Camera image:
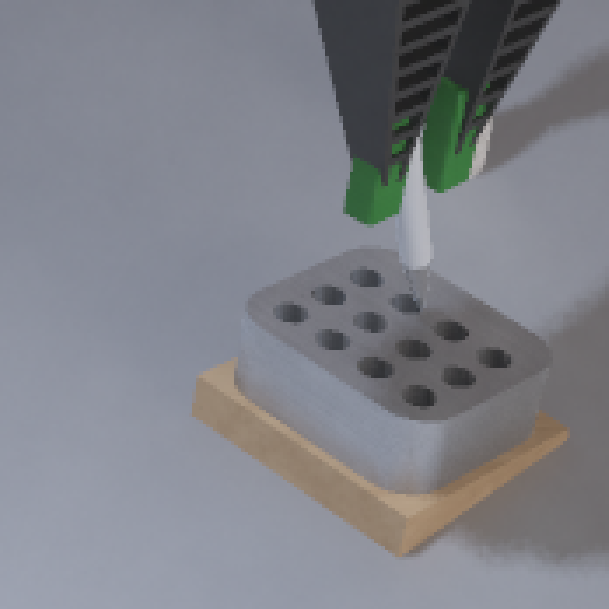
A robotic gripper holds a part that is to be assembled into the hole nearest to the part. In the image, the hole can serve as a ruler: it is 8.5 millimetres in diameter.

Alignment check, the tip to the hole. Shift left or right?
Left

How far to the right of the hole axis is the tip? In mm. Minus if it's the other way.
4

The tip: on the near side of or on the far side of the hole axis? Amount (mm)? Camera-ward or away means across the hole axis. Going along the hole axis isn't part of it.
Near side, 2 mm

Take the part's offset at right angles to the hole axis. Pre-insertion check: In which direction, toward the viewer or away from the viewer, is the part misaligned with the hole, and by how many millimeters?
Toward the viewer, 2 mm

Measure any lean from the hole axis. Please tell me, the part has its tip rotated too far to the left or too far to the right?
Too far to the right.

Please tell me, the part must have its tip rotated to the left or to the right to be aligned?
To the left.

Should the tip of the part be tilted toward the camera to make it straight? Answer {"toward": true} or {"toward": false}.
{"toward": true}

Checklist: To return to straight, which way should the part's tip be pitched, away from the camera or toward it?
The tip should be pitched 20° toward the camera.

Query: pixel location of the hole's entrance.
[408, 304]

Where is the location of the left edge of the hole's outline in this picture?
[390, 300]

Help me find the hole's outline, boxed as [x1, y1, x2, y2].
[390, 294, 425, 314]

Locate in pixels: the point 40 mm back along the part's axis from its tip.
[409, 197]

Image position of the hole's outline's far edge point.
[410, 294]

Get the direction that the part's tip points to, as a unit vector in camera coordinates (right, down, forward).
[0.13, 0.60, 0.79]

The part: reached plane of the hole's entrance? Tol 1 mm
Yes

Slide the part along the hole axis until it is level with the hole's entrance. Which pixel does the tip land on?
[422, 312]

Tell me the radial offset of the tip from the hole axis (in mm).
4 mm
